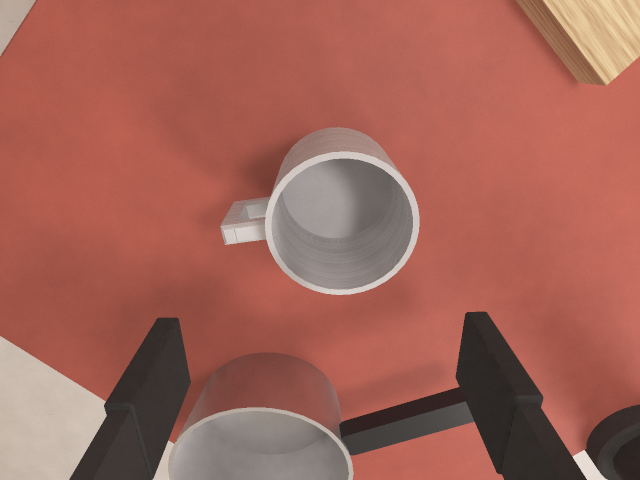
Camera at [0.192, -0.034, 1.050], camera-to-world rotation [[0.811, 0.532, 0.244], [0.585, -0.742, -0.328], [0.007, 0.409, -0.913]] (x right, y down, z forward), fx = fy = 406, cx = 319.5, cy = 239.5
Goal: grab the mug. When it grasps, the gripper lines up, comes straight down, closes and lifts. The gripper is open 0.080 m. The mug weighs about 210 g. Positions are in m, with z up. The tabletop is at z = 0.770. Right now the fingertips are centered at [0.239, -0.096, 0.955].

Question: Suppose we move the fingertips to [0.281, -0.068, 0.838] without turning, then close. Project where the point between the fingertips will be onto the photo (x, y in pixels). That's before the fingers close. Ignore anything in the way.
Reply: [410, 212]

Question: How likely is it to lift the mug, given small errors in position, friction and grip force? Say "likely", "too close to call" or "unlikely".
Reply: likely

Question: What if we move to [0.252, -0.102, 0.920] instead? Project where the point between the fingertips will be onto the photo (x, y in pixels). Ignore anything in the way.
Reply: [340, 313]

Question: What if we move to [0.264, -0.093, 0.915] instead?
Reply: [376, 307]

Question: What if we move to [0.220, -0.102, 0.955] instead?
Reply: [257, 332]

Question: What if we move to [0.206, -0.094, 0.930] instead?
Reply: [244, 247]

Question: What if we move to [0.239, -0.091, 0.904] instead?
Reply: [328, 257]

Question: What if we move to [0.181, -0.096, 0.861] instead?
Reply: [221, 160]
